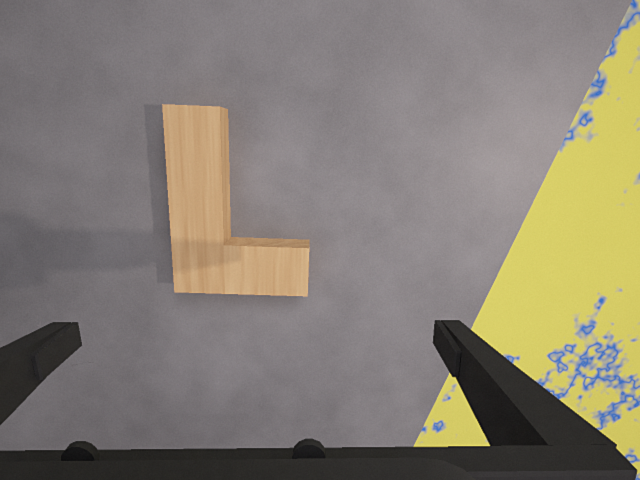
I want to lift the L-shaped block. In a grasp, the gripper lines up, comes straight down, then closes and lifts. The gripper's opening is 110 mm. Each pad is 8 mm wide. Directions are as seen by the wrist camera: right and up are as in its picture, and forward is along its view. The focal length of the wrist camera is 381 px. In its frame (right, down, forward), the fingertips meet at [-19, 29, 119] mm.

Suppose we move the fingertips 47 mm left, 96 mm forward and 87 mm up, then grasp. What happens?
It's held firmly, and lifts cleanly.

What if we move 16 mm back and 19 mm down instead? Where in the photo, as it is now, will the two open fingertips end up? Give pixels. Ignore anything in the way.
[43, 417] and [450, 413]

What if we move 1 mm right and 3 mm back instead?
[78, 335] and [440, 333]

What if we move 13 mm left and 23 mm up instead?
[40, 260] and [393, 259]

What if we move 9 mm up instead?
[81, 305] and [433, 303]
